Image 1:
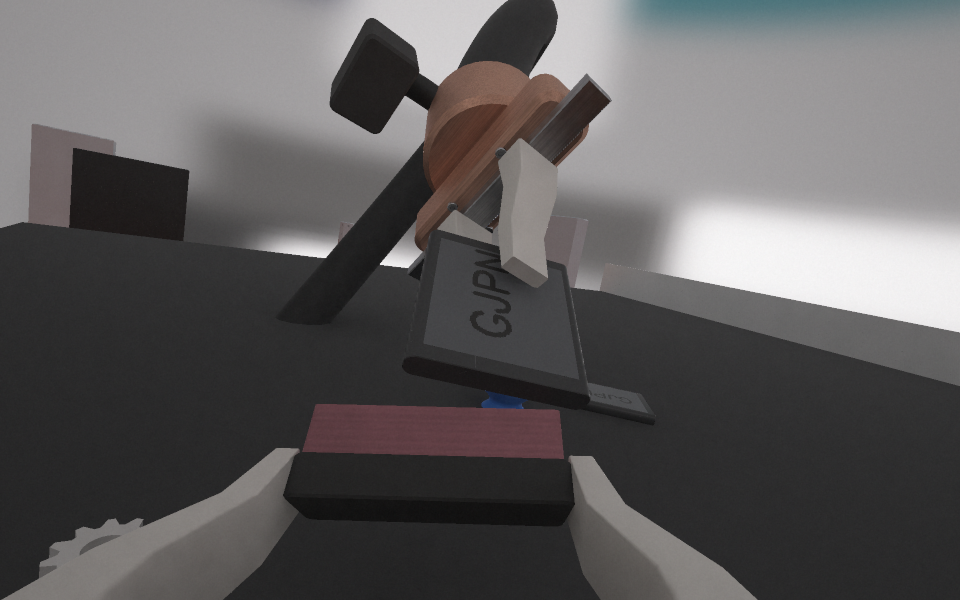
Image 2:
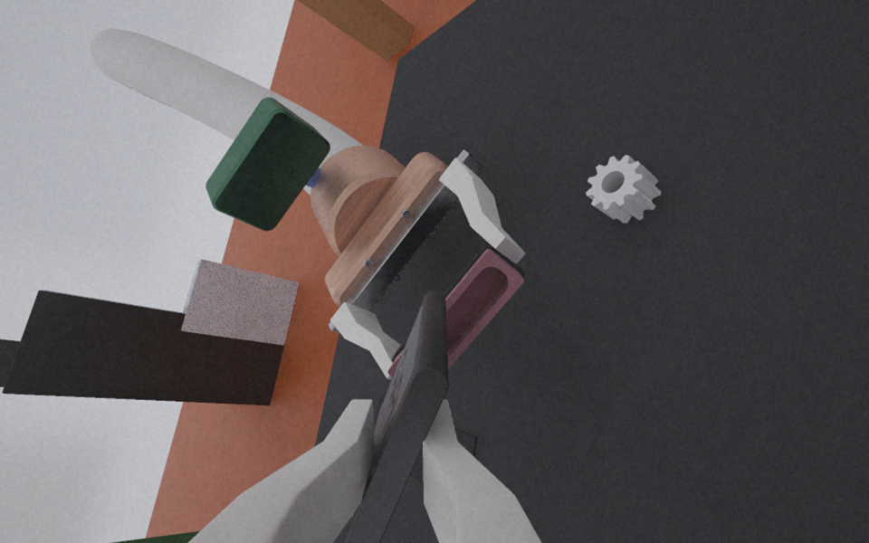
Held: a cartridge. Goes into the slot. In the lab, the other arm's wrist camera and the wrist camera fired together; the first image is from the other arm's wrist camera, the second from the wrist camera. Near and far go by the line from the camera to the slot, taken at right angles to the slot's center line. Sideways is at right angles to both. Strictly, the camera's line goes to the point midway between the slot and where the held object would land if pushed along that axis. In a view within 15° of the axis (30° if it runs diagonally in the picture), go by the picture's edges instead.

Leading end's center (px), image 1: (499, 384)
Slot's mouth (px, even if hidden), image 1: (439, 421)
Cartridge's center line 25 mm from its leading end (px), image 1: (499, 322)
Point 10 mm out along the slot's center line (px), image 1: (441, 389)
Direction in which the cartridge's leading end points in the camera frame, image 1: [-0.03, 0.67, -0.74]
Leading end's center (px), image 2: (412, 356)
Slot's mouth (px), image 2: (453, 328)
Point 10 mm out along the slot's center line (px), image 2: (451, 335)
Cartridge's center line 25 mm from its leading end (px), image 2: (406, 389)
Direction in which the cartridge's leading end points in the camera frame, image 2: [0.02, -0.23, 0.97]
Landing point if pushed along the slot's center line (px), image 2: (415, 348)
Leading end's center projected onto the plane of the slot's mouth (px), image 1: (499, 413)
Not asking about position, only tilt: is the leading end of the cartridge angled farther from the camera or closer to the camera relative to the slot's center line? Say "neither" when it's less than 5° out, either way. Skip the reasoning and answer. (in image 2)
neither
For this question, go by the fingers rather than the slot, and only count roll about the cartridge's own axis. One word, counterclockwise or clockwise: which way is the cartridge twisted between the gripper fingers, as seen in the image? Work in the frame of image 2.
clockwise
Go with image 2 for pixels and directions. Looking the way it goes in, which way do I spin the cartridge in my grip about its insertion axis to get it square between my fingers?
Counterclockwise
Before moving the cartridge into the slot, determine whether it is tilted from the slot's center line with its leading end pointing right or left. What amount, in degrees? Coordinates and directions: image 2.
8° left
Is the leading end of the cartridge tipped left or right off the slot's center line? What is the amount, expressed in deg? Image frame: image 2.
8° left
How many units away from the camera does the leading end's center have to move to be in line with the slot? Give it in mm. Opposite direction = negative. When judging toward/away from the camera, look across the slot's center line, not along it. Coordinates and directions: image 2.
-14.3
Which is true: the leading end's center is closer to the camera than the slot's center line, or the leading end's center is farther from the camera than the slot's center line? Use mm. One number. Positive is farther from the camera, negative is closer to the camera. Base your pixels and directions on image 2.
14.3
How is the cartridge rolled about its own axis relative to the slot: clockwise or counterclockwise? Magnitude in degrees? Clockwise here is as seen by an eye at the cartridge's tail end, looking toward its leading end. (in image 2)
17° counterclockwise
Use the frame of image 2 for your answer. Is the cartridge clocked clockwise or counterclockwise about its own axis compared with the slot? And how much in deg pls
17° counterclockwise
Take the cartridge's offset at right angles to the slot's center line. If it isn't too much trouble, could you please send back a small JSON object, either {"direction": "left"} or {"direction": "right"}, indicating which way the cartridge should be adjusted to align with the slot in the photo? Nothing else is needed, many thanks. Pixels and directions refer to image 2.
{"direction": "right"}
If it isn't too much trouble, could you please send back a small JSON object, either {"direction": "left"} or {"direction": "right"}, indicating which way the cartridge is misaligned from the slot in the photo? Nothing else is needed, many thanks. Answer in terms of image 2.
{"direction": "left"}
